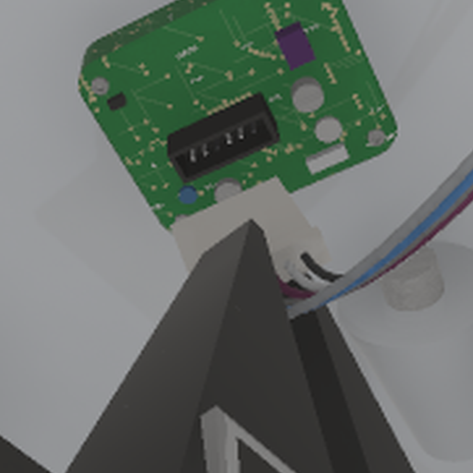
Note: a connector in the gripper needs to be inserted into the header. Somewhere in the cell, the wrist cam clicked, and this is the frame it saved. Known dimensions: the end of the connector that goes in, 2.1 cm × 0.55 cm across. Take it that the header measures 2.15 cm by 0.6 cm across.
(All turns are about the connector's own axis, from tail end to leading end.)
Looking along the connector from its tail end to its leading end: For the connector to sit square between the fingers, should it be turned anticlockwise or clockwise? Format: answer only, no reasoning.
anticlockwise
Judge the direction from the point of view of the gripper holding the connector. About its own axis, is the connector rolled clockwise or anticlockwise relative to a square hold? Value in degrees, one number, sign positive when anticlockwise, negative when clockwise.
-20
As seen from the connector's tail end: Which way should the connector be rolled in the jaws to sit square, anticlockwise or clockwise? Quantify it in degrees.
20° anticlockwise
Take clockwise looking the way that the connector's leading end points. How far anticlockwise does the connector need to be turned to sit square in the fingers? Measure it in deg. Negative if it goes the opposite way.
+20
